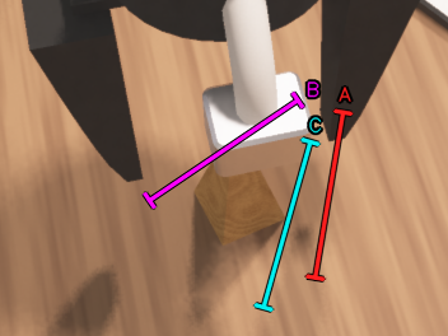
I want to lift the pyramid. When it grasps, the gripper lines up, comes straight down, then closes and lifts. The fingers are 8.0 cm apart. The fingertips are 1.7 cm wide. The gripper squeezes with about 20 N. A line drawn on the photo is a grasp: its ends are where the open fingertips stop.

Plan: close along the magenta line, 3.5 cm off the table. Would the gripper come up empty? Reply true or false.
false
